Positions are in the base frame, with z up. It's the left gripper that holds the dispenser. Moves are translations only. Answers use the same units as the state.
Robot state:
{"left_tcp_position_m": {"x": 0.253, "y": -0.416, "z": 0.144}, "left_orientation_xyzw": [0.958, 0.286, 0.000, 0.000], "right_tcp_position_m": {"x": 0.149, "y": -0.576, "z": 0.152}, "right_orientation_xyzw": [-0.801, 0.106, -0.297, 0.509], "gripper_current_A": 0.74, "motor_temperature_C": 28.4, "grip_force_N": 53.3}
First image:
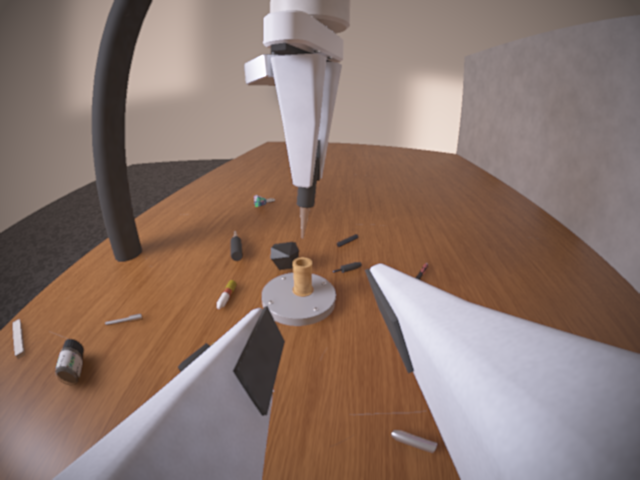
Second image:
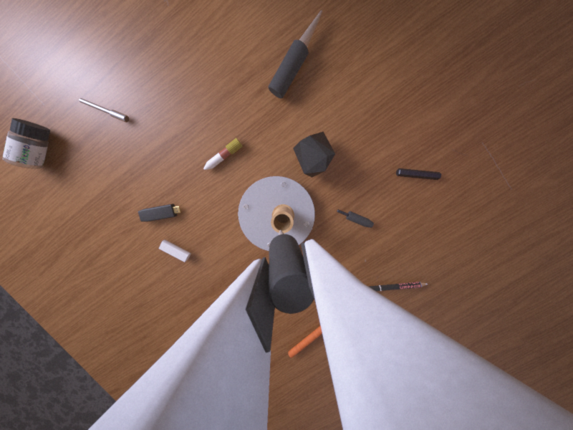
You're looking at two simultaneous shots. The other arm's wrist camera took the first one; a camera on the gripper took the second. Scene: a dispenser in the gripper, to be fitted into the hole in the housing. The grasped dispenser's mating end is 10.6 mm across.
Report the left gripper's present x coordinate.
0.253 m
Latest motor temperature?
28.4 C
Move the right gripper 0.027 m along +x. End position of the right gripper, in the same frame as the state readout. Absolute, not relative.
{"x": 0.176, "y": -0.576, "z": 0.152}
